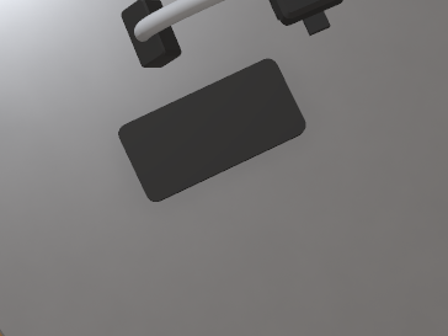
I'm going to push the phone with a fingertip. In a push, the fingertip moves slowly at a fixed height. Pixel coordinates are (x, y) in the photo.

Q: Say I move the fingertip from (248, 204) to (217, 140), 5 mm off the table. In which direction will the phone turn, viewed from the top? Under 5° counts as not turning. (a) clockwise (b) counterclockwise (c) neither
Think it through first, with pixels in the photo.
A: In the photo, it goes mostly up.
The center of mass is at (212, 130).
The push's line passes through the center of mass.
Pushing up, through the center of mass, slides it with almost no turn.
Answer: c
